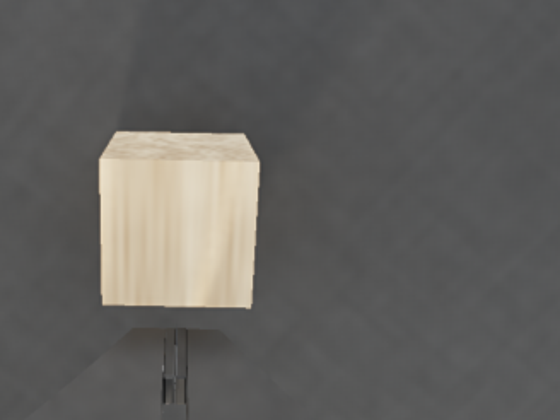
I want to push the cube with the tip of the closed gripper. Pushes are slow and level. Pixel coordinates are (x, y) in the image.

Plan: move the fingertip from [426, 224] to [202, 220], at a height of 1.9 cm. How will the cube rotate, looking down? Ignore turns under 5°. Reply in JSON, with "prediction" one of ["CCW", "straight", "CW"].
{"prediction": "straight"}
